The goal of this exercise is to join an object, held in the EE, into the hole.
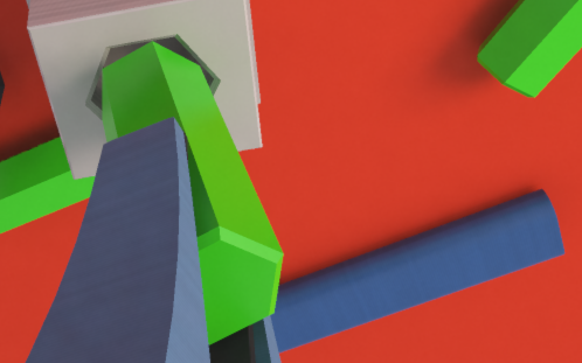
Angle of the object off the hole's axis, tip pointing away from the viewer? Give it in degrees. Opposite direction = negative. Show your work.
If it were straight, the object would be seen about 33° from end-on
It's seen about 29° from end-on
Its back end leans 33 - 29 = 4° toward the viewer, so its tip points away from the viewer
Answer: 4
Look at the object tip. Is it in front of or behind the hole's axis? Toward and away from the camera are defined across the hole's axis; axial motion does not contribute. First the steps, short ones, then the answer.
Tip at [149, 89], hole at [152, 92]
Gap along the axis ≈ 1.1 mm
Pushed straight in, it lands at [149, 86]
Its miss has a component of 6.7 px toward the viewer
Scale that way ≈ 5.26 px/mm
Offset = 6.7 / 5.26 = 1.3 mm
Answer: in front
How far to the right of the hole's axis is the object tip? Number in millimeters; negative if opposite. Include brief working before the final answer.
Tip at [149, 89], hole at [152, 92]
Gap along the axis ≈ 1.1 mm
Pushed straight in, it lands at [149, 86]
Its miss has a component of 2.7 px to the left
Scale that way ≈ 6.21 px/mm
Offset = 2.7 / 6.21 = 0.4 mm
Answer: -0.4
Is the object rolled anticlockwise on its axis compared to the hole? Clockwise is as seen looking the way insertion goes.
yes
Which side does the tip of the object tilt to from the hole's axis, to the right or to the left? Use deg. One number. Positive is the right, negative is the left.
-6
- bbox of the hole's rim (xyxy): [93, 41, 211, 139]
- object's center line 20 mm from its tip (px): [170, 155]
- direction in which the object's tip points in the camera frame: [-0.16, -0.57, 0.81]
